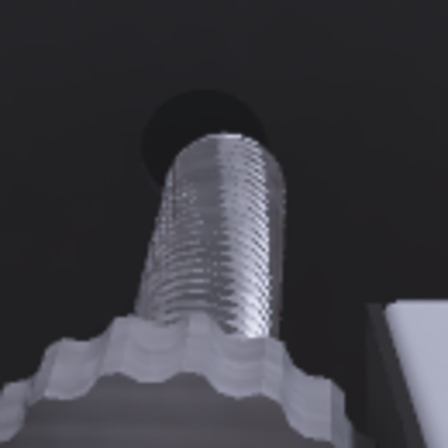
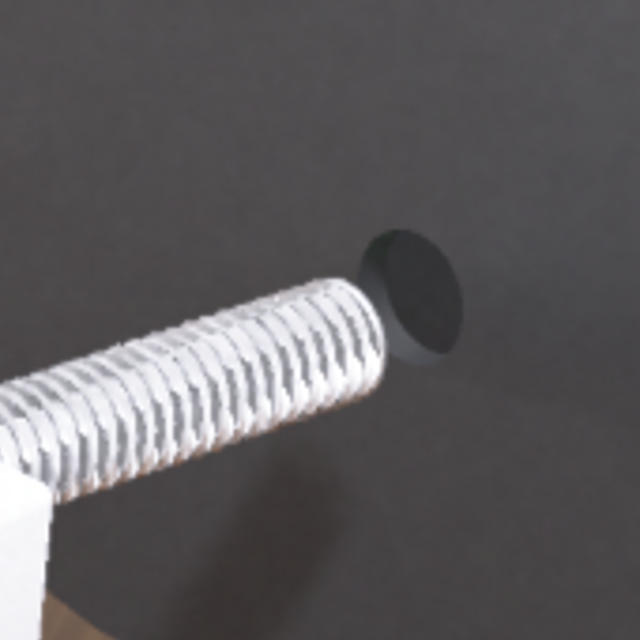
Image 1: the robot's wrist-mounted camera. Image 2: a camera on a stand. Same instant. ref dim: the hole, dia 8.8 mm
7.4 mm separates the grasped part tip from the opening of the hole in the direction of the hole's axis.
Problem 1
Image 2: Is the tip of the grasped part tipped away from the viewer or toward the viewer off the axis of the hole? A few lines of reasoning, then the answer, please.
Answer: Tip at [345, 338]
20 mm back along its center line: [102, 420]
If it were straight, that would be at [123, 420]
The difference has a component of 20.3 px away from the viewer
At about 11.39 px/mm, that's 20.3 / 11.39 = 1.8 mm
Its tail end leans asin(1.8 / 20) = 5° that way, so its tip points toward the viewer
Answer: Toward
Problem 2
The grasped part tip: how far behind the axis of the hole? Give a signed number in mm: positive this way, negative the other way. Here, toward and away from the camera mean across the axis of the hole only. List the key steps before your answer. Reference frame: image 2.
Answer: Image 2: tip at [345, 338], hole at [409, 297]
Image 1: tip at [226, 189], hole at [204, 152]
Let g be the gap along the axis, d the offset away from image 2's camera, and s the offset downward in image 2
s ≈ 1.0 mm
In image 2 it looks 4.6 mm out along the axis: 0.69 g + 0.73 d = 4.6
In image 1 it looks 1.2 mm across the axis (right is positive): -0.85 d + 0.53 s = 1.2
Solving: g = 7.5 mm, d = -0.8 mm
Answer: -0.8
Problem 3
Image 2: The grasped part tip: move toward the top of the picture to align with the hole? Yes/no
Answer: Yes
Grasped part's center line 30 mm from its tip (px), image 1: [197, 382]
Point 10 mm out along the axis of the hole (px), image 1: [208, 195]
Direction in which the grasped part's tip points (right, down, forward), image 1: [0.12, -0.10, 0.99]
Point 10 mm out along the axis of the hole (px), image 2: [305, 335]
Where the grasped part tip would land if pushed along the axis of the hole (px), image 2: [423, 309]
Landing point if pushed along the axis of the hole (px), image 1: [222, 158]
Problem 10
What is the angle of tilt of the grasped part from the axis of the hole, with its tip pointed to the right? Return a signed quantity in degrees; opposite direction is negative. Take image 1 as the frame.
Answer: 5
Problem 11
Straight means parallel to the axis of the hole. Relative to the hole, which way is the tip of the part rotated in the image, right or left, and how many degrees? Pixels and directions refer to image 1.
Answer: Right, 5 degrees
